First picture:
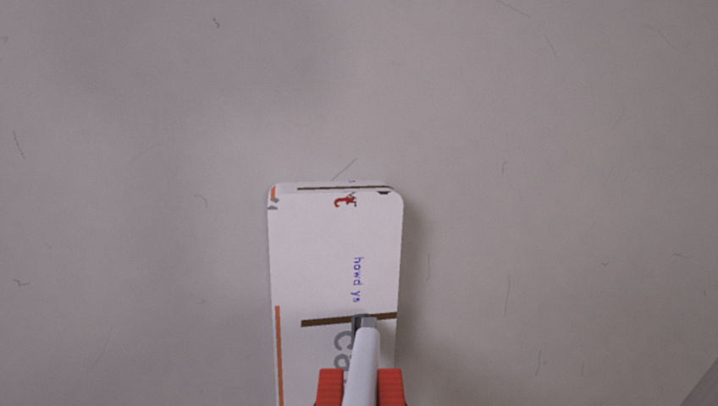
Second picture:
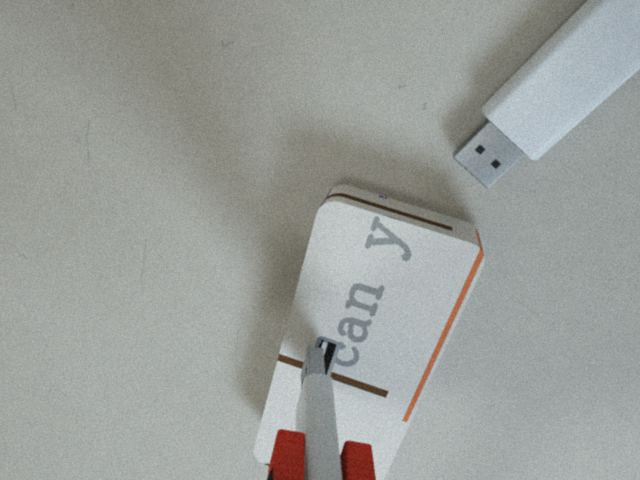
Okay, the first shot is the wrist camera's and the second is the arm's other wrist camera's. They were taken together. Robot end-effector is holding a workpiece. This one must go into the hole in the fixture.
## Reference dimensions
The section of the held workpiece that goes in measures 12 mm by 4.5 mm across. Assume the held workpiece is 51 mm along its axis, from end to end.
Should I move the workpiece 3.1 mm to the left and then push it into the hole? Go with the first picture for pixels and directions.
No. Tilt the workpiece's back end 14 deg to the right and 10 deg away from the viewer, pivoting on its tip. Then make that move, and slide it straight in.

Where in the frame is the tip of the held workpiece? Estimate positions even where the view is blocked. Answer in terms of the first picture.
(370, 332)

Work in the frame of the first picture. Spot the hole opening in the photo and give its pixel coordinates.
(360, 331)

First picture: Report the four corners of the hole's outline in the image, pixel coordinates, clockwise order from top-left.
(354, 317), (368, 315), (366, 345), (353, 346)

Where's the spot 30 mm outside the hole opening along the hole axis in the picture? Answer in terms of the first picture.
(380, 393)

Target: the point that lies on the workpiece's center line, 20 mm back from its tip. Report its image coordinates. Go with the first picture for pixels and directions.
(366, 366)

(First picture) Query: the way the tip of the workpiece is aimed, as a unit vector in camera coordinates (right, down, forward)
[0.09, -0.21, 0.97]

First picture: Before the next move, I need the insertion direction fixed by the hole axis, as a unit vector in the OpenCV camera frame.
[-0.19, -0.30, 0.93]

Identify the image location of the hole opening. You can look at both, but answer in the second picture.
(323, 357)

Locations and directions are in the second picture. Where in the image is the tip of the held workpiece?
(311, 361)

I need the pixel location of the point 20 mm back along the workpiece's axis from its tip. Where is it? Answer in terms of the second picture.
(314, 420)

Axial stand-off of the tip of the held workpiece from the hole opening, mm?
2.3 mm

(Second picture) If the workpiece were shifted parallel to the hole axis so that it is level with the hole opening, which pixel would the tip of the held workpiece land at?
(313, 356)

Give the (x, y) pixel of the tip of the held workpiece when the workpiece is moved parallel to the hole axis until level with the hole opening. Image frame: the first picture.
(369, 328)
